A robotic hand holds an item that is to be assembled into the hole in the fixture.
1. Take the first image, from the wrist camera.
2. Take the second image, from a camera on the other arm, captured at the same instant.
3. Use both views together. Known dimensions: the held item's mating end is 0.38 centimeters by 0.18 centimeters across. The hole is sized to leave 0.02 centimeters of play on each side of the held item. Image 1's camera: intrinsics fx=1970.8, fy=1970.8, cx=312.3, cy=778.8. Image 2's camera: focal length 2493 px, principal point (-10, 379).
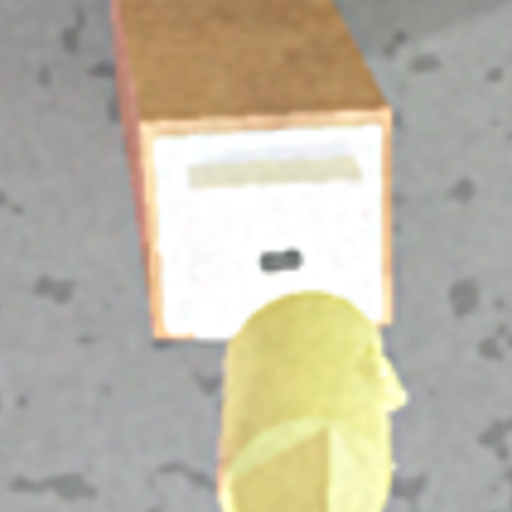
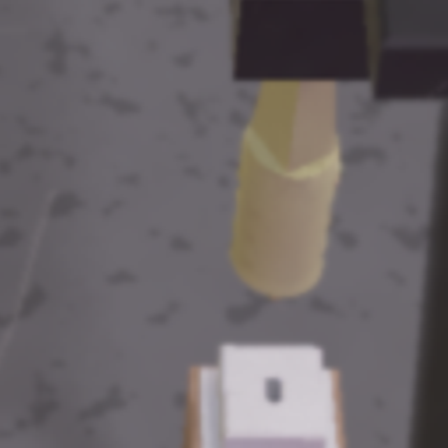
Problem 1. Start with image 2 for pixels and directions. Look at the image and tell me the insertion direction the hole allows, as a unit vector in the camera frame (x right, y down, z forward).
[0.00, 0.64, 0.77]
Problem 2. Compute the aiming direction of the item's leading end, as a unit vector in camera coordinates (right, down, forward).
[0.02, 0.55, 0.83]
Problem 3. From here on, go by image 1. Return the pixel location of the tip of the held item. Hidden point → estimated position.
(302, 327)
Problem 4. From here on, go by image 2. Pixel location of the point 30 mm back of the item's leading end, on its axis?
(295, 118)
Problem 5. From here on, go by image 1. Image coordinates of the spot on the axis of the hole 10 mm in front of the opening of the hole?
(295, 308)
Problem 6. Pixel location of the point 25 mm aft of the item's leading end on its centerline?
(304, 479)
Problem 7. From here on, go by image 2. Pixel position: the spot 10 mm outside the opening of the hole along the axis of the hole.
(281, 334)
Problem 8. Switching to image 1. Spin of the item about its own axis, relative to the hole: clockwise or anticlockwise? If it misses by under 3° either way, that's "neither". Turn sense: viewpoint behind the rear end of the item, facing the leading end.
anticlockwise
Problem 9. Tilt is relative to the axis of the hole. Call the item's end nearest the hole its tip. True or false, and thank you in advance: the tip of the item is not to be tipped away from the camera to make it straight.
True
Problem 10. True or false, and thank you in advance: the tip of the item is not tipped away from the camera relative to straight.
False
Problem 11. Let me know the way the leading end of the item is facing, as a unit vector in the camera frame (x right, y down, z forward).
[-0.01, -0.56, 0.83]
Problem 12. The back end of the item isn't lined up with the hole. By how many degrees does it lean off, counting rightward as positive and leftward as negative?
-6°
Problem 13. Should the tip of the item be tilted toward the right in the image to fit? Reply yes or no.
no
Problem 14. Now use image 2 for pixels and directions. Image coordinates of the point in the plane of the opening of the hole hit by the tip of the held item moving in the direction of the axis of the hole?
(257, 392)
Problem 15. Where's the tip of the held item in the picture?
(271, 288)
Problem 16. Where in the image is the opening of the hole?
(273, 389)
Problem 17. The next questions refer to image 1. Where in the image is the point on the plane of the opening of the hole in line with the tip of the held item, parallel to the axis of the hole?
(274, 238)
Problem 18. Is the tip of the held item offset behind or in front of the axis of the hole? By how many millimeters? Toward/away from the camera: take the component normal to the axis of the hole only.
in front, 2 mm
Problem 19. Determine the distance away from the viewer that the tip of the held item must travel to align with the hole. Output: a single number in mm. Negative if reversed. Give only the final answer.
2
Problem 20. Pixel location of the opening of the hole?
(280, 261)
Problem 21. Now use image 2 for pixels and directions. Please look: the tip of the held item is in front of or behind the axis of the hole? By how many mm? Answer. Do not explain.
in front, 1 mm
